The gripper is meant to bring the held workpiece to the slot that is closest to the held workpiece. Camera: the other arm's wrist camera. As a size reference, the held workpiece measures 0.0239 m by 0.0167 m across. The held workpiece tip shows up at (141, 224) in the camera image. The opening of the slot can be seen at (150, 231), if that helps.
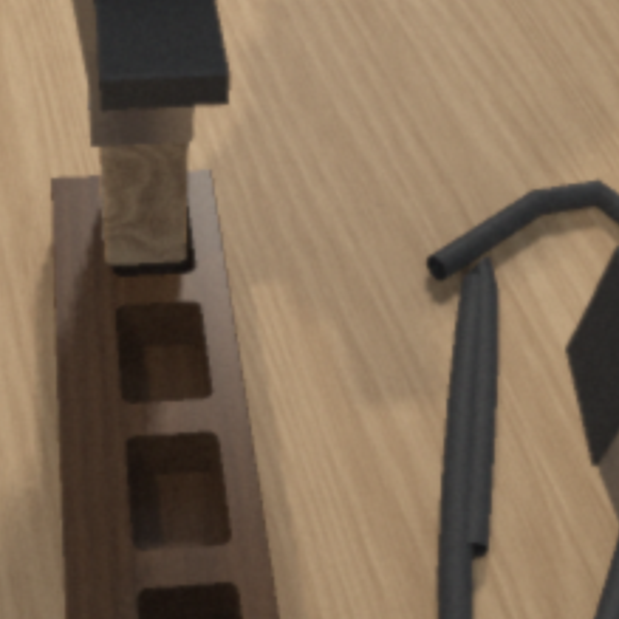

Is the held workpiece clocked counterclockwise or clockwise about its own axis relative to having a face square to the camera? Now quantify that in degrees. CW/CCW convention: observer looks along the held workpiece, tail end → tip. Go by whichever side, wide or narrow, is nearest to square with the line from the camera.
3.7° counterclockwise
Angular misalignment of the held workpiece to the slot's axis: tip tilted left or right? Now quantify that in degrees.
0.0°
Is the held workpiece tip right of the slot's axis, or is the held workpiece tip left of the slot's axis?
Left
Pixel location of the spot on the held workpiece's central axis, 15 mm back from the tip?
(141, 174)
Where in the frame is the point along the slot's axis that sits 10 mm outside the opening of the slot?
(150, 199)
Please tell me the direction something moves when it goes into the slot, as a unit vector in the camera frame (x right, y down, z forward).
[0.00, 0.77, 0.64]
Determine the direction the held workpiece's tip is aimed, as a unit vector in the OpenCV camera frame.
[0.00, 0.77, 0.64]
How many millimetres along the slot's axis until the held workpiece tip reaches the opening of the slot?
2.5 mm
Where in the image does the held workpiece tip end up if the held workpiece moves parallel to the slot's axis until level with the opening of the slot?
(141, 232)
